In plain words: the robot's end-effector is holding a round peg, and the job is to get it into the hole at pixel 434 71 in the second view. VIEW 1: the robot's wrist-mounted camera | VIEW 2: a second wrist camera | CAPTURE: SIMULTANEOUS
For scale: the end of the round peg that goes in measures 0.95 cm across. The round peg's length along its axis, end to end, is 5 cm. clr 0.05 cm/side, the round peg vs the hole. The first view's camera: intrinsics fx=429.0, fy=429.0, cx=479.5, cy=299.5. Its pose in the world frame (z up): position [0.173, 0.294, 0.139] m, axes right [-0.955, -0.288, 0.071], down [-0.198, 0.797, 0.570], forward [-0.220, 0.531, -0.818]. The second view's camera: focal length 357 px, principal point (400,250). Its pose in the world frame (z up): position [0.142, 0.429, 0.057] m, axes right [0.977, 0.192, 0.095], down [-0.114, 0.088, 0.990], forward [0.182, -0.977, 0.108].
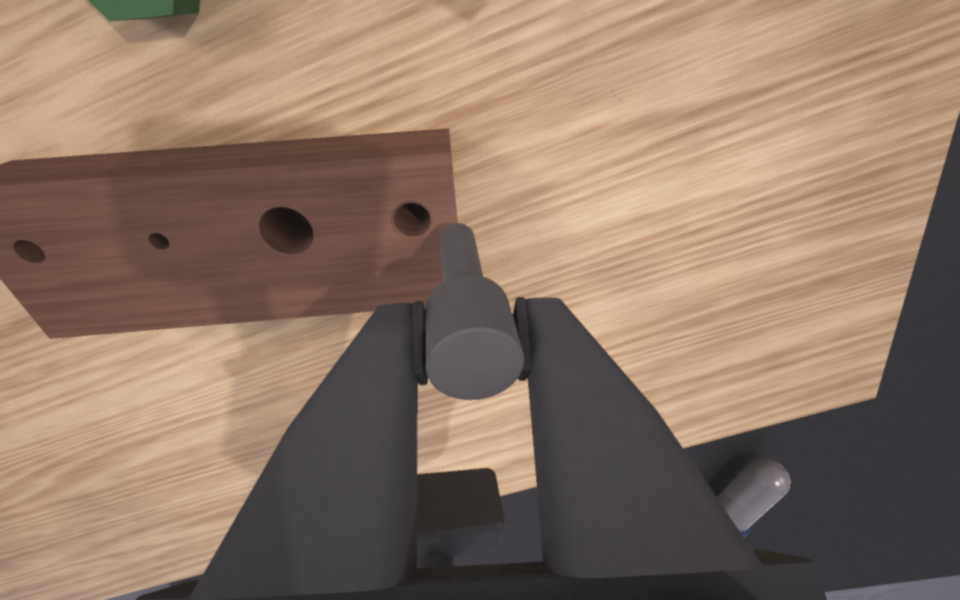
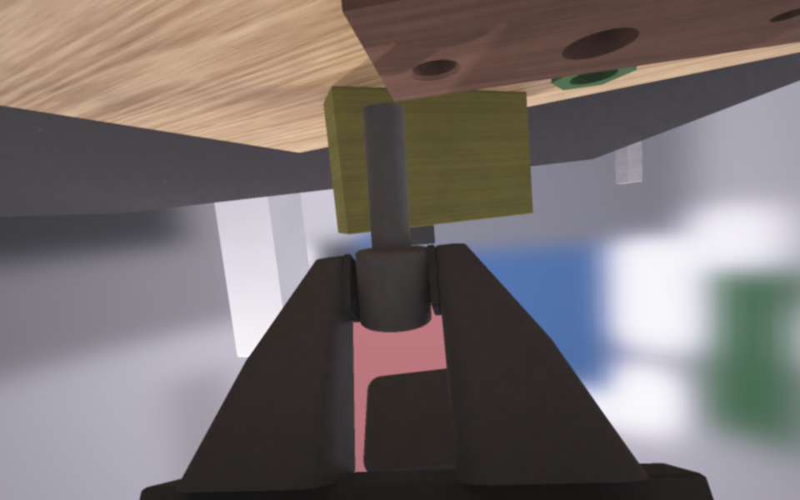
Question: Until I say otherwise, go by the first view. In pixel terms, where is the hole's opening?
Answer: (412,221)
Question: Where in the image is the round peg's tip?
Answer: (457,239)
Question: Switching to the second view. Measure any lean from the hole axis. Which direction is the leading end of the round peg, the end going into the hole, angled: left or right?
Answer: right
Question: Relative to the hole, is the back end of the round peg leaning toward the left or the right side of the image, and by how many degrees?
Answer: Toward the left side, 2 degrees
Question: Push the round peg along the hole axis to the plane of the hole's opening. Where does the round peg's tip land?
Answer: (379,75)
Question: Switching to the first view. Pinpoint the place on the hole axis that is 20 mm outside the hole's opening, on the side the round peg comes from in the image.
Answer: (407,255)
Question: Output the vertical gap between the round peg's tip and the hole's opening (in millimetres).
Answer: 8
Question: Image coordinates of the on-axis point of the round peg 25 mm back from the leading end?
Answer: (464,289)
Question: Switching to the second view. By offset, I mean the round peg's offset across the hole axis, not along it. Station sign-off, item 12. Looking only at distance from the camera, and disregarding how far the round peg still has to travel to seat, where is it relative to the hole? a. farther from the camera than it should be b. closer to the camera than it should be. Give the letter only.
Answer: b
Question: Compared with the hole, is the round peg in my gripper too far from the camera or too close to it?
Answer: It's too close to the camera.
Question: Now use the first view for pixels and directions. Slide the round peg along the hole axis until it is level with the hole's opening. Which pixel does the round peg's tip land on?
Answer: (456,227)
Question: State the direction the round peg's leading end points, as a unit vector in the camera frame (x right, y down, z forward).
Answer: [-0.11, -0.57, 0.81]
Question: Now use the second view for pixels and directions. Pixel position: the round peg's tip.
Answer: (383,109)
